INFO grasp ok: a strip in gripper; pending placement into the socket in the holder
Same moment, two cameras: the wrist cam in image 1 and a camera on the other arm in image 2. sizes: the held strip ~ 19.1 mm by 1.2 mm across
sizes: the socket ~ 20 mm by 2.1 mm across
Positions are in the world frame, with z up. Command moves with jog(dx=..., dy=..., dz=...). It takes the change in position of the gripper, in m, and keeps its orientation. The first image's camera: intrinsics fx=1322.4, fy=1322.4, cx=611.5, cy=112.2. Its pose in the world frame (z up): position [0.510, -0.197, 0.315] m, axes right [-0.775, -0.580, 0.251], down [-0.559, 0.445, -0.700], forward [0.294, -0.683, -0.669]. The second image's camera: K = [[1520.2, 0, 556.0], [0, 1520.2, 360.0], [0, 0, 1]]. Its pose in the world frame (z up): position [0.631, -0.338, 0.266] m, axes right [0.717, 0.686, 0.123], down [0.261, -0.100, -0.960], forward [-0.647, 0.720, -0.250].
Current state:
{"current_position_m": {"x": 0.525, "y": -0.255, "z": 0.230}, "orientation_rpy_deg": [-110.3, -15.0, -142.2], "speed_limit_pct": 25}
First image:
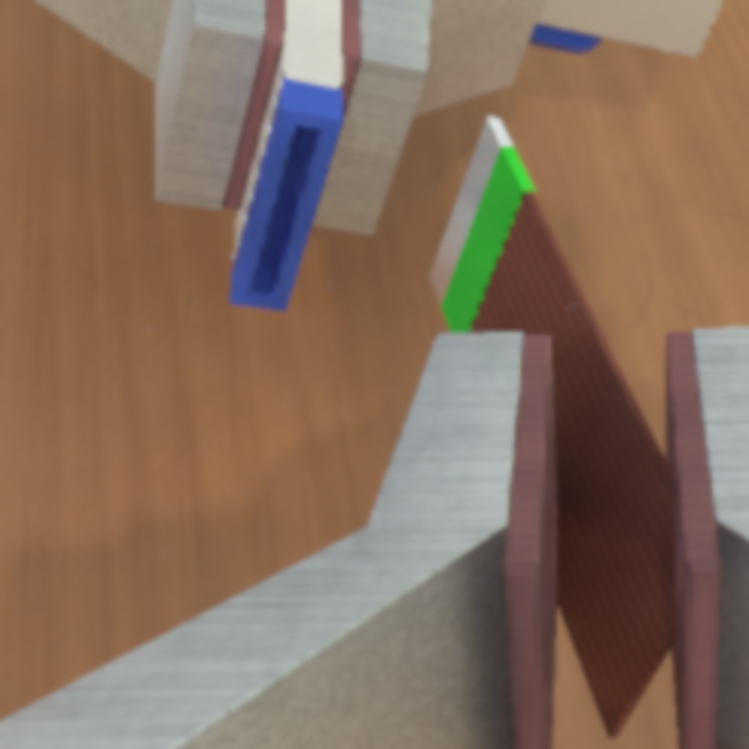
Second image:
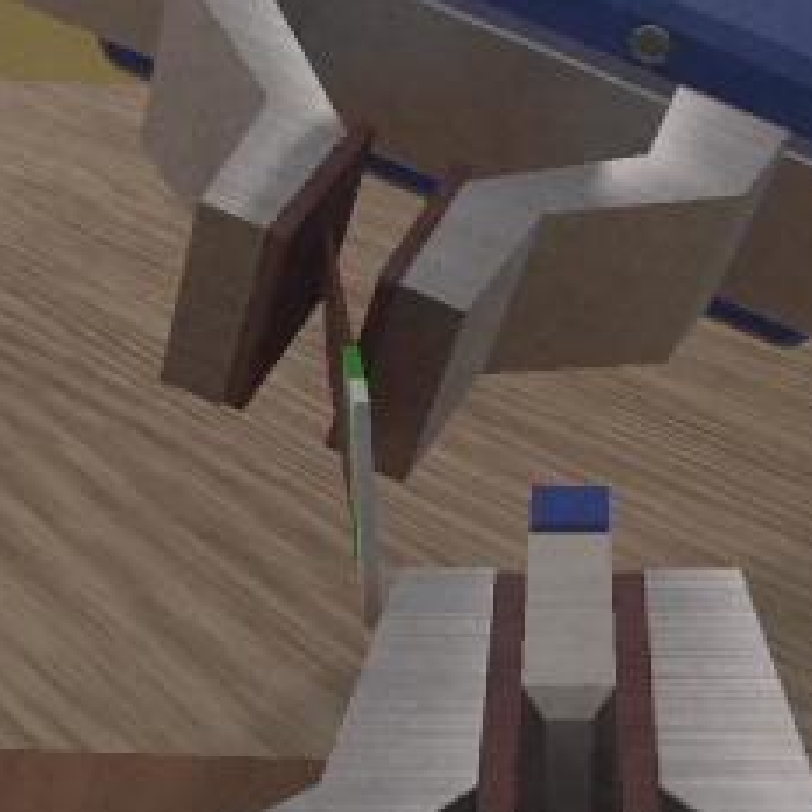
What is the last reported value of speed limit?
25%
